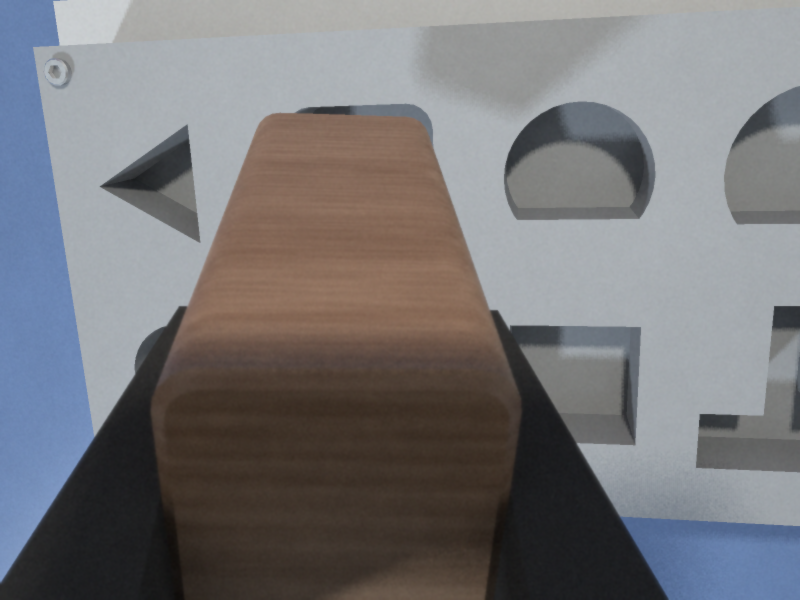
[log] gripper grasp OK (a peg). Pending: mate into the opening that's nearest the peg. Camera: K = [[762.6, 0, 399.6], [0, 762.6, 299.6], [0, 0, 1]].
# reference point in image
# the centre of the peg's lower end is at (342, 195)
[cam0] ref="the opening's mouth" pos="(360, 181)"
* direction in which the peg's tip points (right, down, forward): [-0.06, -0.47, 0.88]
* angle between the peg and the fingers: 17.3°
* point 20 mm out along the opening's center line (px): (338, 194)
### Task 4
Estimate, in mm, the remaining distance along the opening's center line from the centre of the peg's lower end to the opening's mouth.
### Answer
Hard to tell from nearly end-on: probably 23 to 41 mm. A look from the side would help.
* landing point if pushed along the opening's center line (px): (377, 174)
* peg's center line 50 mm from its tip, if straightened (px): (237, 257)
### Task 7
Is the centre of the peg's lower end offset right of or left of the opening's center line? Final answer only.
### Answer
right
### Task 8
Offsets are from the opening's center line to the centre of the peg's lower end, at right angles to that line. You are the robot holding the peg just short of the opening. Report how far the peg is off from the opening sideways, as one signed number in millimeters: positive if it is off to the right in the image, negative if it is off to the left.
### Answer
+3.7 mm
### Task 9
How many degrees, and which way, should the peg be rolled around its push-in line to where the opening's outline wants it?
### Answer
5.5° counterclockwise.
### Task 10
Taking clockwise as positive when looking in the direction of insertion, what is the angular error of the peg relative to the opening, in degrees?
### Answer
5.5°
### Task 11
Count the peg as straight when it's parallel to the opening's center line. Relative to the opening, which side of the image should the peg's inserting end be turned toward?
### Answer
Right
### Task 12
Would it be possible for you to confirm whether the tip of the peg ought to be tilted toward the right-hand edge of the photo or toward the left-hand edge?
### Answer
It ought to be tilted toward the right-hand edge.
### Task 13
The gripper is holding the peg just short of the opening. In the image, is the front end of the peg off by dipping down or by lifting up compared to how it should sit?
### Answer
up
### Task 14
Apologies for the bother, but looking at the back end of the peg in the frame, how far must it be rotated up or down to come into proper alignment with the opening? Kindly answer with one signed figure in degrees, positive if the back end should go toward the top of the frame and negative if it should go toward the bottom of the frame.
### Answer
+12.0°
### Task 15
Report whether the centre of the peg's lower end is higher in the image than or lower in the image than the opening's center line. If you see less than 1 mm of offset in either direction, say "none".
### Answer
higher
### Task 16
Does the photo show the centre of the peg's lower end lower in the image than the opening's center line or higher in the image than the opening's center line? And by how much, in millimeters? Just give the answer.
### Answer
higher, 1.5 mm
